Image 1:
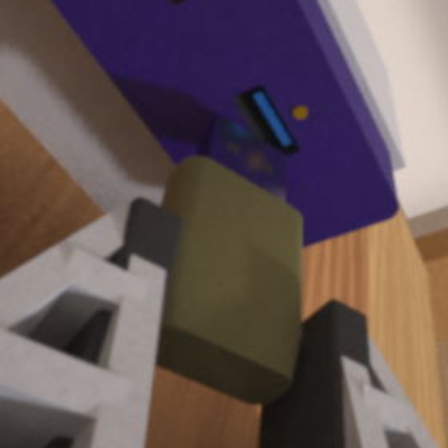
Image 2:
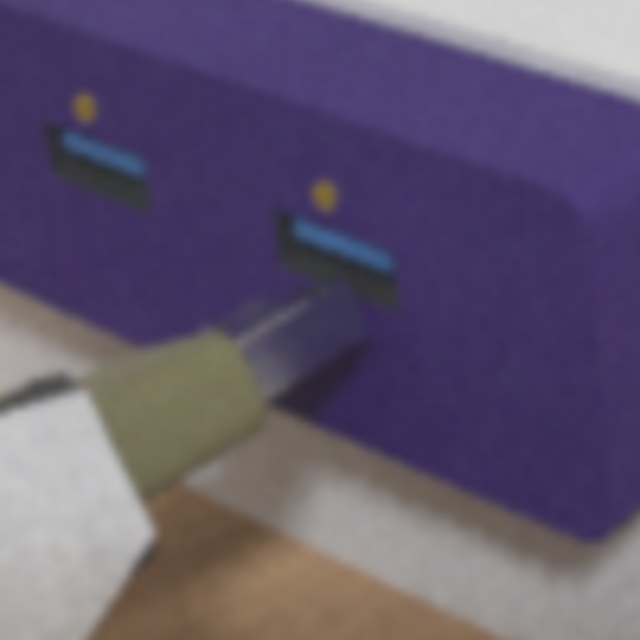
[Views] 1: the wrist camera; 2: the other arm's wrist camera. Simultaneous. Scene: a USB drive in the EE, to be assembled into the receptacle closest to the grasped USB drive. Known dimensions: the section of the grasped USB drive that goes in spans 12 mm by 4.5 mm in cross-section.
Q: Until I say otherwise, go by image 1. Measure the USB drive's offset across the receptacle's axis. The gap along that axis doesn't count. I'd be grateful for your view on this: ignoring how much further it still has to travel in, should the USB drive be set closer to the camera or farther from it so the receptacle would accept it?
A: closer
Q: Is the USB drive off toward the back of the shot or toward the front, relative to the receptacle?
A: Toward the back
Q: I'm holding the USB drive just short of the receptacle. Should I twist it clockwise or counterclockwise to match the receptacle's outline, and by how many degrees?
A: Clockwise, 26.9 degrees.
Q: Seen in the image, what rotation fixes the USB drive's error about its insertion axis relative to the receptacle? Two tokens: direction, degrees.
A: clockwise 26.9
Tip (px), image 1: (244, 144)
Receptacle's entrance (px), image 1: (267, 125)
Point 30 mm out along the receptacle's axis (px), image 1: (252, 284)
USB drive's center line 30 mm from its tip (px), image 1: (221, 313)
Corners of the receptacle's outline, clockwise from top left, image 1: (230, 97), (262, 84), (301, 151), (271, 162)
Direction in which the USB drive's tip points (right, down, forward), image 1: [0.02, -0.64, 0.77]
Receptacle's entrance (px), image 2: (335, 260)
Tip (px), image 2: (311, 317)
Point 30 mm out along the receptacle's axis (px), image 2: (15, 450)
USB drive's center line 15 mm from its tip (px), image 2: (157, 410)
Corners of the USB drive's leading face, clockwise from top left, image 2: (252, 301), (346, 276), (373, 334), (278, 356)
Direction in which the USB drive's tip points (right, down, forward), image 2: [0.54, -0.41, 0.74]
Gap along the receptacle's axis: 2.9 mm
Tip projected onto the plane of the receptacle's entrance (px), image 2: (339, 300)
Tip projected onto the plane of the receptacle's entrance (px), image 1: (246, 132)
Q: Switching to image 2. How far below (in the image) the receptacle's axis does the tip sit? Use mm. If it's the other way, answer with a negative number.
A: 2.6
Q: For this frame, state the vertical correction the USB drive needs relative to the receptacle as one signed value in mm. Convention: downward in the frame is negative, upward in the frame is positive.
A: +2.6 mm
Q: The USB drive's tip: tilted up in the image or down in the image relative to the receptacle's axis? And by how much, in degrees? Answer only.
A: 0.0 deg
